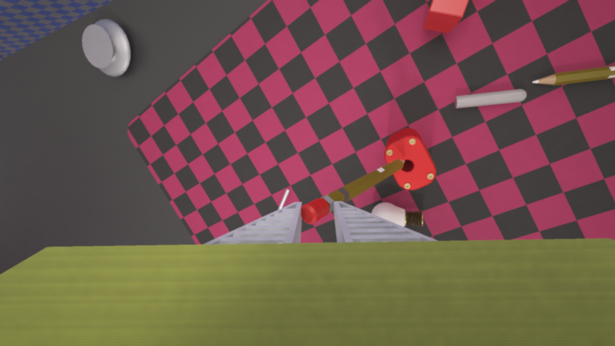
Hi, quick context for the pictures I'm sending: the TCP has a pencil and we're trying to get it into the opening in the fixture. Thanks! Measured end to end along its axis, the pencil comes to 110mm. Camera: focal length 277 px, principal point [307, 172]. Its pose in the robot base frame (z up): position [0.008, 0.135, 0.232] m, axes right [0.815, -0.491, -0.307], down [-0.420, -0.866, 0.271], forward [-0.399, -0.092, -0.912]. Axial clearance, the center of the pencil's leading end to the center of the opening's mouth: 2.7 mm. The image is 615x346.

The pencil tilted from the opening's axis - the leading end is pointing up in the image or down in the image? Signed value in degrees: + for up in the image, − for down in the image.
0
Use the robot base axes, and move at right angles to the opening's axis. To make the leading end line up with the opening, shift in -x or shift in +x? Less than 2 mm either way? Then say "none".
none
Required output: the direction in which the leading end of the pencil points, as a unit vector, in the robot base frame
[0.28, -0.18, -0.94]
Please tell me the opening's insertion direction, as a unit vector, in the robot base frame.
[0.00, 0.00, -1.00]
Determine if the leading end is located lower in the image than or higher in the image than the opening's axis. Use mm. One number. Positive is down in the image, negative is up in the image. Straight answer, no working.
-4
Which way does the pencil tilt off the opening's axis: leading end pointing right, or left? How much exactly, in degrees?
19 deg right
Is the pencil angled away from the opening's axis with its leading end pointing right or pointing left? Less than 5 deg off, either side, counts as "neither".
Right
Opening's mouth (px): [407, 166]
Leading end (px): [403, 161]
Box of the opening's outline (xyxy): [400, 160, 413, 172]
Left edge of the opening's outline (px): [400, 165]
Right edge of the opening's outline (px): [413, 166]
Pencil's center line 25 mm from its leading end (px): [390, 168]
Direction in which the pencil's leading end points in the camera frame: [0.60, -0.22, 0.76]
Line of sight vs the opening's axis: 14 deg
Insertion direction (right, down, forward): [0.31, -0.27, 0.91]
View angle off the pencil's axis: 22 deg
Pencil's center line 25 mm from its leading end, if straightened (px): [404, 170]
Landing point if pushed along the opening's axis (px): [403, 160]
